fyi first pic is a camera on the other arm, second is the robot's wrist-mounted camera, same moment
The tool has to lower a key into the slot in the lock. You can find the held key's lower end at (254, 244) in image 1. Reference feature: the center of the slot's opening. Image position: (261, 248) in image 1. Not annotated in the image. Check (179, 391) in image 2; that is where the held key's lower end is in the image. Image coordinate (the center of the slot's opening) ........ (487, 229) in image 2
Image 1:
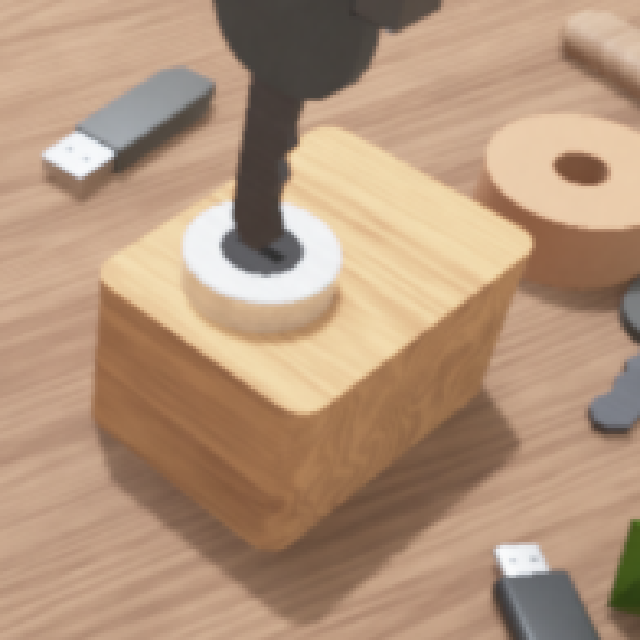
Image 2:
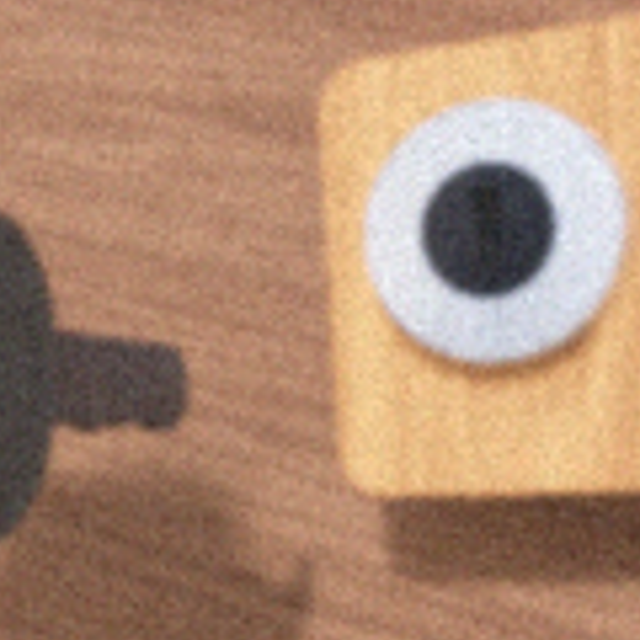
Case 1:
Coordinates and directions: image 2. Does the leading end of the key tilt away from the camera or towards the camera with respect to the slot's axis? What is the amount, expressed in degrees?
Away, 2 degrees
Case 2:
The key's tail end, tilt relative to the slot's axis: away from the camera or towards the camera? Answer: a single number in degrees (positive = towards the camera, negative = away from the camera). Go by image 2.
2
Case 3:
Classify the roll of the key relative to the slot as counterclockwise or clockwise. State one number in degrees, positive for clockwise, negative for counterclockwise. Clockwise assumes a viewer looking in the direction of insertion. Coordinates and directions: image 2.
3
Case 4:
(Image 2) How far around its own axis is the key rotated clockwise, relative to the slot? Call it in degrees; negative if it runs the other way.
3
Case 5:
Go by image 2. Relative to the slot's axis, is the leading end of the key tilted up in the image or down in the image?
Down
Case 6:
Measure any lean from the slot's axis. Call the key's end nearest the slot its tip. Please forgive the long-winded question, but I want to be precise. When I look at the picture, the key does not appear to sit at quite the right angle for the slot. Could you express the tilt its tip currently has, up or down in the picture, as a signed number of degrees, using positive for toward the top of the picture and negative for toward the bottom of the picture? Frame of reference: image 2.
-2°
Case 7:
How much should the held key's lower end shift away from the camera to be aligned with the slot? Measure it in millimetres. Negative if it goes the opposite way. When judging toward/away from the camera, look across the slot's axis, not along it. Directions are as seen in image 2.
-21.2
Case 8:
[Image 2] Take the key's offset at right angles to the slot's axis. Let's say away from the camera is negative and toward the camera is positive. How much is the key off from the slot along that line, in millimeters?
-21.2 mm
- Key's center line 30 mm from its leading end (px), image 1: (283, 65)
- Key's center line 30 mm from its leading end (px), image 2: (22, 379)
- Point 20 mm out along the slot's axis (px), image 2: (427, 211)
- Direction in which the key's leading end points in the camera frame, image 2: [0.46, 0.04, 0.89]
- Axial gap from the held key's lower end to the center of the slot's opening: 24.9 mm
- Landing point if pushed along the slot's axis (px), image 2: (279, 389)
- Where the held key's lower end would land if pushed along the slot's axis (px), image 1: (233, 361)
